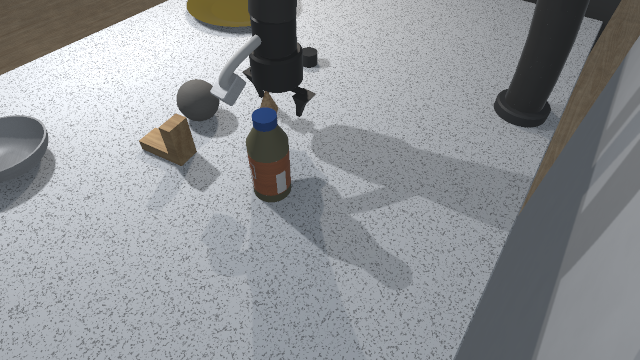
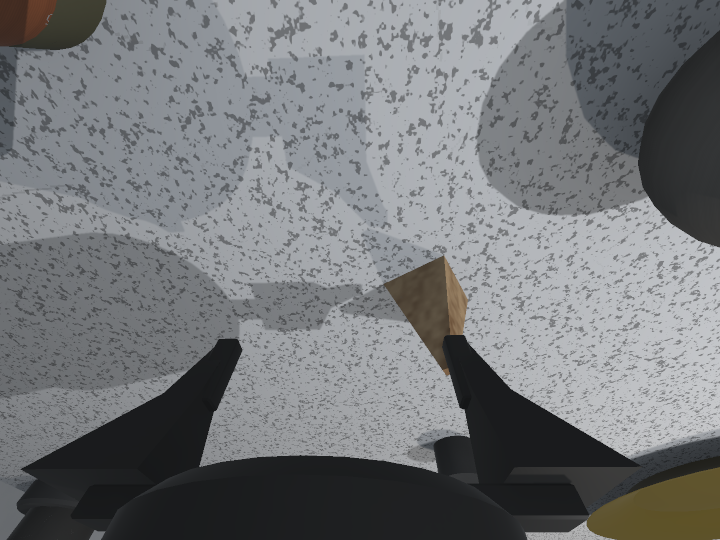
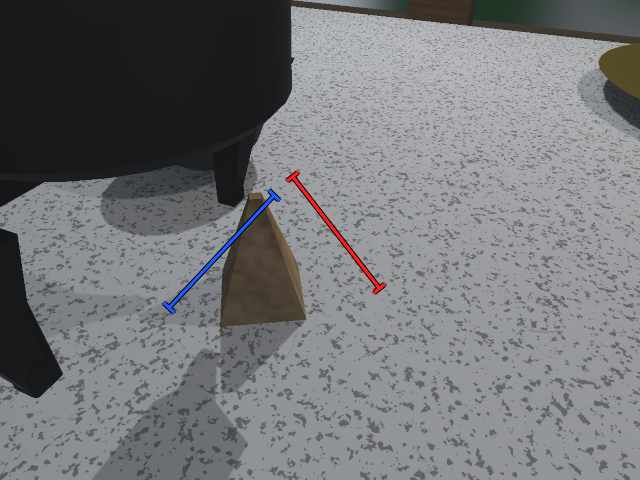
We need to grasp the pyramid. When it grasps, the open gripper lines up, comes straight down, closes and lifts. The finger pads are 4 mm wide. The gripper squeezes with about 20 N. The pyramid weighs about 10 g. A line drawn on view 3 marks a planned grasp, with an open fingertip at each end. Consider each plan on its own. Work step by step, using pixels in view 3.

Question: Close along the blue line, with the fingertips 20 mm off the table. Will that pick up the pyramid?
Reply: Open fingertips: (169, 307) and (274, 195)
Way in: clear.
The fingers overlap it by 5 mm from their tips.
They meet a corner or a slope.
That's too steep for friction to hold.
Answer: No.

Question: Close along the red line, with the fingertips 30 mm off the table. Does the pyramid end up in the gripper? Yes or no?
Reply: Open fingertips: (292, 176) and (379, 288)
Way in: clear.
Between the pads: nothing. They close 15 mm to the side of it.
Answer: No
